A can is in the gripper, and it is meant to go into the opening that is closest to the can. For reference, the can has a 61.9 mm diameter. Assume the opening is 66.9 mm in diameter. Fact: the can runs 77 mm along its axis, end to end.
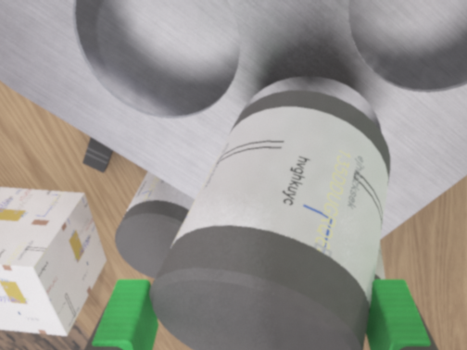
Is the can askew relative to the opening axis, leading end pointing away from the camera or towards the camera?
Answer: towards

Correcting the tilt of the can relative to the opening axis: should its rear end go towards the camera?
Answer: yes

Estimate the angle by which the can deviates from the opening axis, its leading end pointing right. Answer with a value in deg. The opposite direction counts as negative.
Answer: 10.2

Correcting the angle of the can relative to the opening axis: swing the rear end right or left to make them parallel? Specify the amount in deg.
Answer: 10.2° right

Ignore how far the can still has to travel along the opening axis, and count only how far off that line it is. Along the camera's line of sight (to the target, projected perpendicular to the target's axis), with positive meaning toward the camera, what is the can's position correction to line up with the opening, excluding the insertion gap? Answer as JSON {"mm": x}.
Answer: {"mm": -12}

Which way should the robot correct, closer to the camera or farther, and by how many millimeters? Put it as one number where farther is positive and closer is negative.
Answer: +12 mm
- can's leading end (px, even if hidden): (308, 157)
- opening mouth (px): (306, 148)
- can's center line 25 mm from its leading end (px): (293, 203)
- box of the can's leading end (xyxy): [237, 92, 384, 208]
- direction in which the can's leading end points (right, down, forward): [0.28, -0.75, 0.60]
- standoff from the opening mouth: 27 mm
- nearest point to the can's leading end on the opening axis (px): (304, 183)
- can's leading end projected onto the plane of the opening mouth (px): (310, 123)
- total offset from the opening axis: 12 mm
